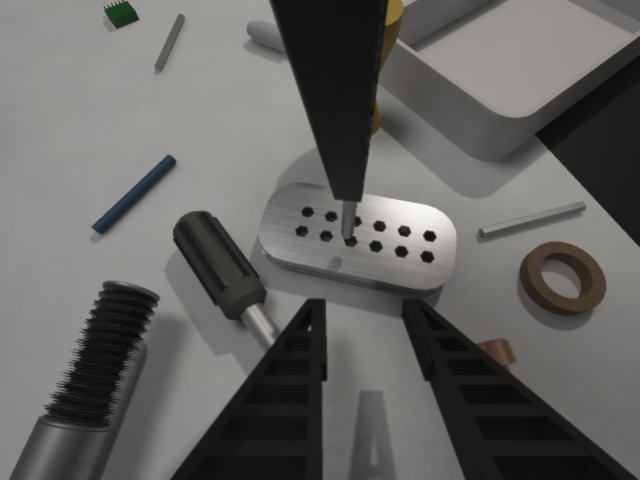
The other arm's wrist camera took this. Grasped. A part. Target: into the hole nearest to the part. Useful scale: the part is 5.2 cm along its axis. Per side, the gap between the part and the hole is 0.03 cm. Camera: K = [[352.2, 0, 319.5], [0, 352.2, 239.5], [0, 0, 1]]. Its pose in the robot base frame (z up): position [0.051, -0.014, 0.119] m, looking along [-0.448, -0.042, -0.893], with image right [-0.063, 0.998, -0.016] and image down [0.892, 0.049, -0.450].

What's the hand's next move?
Tilt the part's back end 2.9 degrees farther from the camera, pivoting on its tip. Roll it 3.4 degrees clockwise, as seen from its back end. Move the part 0.0019 m right and 0.0018 m farther from the camera. Then slide it straight in.

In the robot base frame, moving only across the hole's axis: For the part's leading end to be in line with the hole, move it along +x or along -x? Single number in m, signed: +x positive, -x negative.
-0.0016

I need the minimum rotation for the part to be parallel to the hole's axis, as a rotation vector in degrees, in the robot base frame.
[-1, -3, 0]

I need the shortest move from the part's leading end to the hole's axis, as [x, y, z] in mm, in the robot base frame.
[-1.6, 2.0, 0.0]

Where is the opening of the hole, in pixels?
(350, 241)

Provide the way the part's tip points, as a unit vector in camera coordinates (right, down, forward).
[0.03, 0.41, 0.91]

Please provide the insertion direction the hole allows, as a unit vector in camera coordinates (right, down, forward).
[0.02, 0.45, 0.89]

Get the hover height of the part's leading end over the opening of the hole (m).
0.0092 m

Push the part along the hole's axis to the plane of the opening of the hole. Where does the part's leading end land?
(345, 244)

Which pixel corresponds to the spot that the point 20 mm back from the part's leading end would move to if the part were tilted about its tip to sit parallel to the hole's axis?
(350, 207)
